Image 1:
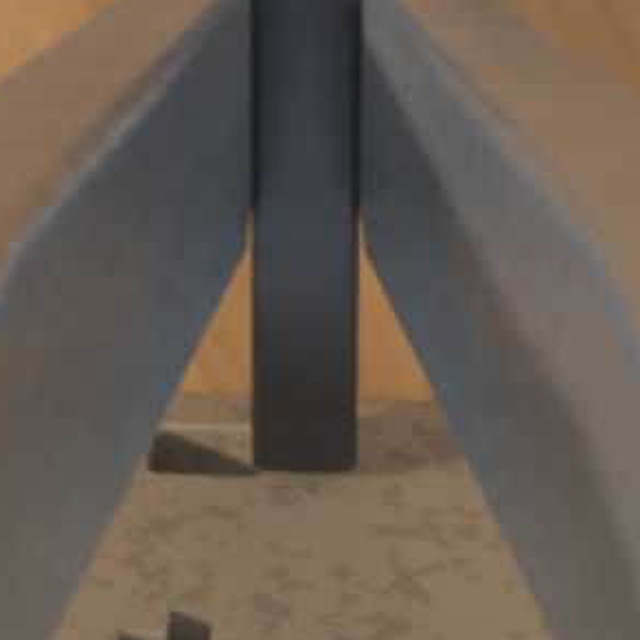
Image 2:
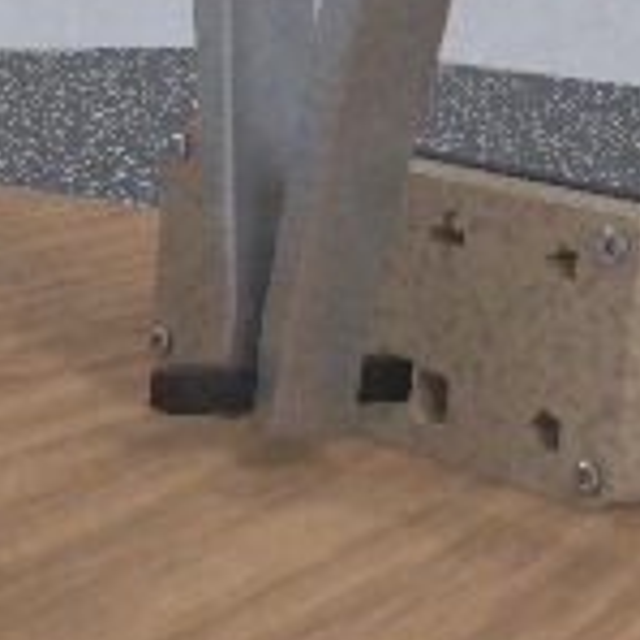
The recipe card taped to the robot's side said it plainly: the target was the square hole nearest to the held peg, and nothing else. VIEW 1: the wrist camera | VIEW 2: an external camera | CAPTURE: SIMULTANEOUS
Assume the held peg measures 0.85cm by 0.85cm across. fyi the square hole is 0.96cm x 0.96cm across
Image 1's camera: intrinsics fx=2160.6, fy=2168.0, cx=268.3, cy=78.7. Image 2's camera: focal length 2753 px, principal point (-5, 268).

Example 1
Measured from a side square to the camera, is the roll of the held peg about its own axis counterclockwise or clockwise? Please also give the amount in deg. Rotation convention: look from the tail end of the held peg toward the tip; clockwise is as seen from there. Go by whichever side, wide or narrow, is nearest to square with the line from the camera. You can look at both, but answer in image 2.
Can't tell exactly from this view: probably between 36° clockwise and 2° clockwise. I'd look again from closer, or from another side.
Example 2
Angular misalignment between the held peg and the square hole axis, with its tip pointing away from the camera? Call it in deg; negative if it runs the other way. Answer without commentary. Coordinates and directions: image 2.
1
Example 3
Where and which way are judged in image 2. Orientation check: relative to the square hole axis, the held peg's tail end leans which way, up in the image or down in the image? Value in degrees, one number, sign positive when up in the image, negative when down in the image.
0
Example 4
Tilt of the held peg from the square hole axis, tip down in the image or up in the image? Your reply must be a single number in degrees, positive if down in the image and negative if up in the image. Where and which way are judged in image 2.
0
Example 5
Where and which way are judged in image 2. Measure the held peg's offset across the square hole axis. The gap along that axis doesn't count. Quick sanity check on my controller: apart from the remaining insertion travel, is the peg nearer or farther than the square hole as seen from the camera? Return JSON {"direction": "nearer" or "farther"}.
{"direction": "farther"}
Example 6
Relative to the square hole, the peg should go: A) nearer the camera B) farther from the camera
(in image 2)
A
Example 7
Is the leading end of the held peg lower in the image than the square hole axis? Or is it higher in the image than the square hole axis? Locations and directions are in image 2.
Higher
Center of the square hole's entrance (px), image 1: (208, 449)
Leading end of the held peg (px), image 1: (304, 452)
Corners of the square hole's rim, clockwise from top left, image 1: (155, 424), (266, 428), (264, 475), (147, 472)
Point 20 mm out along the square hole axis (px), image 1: (213, 221)
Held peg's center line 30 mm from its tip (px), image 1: (306, 100)
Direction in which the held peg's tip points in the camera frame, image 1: [0.00, 0.97, 0.25]
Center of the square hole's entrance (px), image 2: (429, 396)
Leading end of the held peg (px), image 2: (399, 376)
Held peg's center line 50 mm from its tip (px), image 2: (208, 387)
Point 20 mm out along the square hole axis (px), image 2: (353, 401)
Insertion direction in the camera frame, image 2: [0.83, -0.02, 0.55]
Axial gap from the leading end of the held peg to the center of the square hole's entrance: 1.1 mm
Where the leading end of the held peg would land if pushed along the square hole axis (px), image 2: (403, 376)
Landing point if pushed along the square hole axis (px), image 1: (303, 465)
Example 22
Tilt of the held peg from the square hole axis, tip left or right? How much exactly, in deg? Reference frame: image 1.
Right, 2°
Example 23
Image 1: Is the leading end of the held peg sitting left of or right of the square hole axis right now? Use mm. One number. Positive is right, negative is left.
8.0
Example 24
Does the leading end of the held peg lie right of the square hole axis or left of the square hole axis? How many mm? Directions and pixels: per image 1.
Right, 8.0 mm
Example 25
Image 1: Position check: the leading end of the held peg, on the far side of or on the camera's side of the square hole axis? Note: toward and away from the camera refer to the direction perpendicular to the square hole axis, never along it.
Camera's side
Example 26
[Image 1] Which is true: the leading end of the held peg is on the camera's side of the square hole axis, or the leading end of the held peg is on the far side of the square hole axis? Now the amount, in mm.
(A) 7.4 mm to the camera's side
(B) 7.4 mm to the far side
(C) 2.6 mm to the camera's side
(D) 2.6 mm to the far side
C
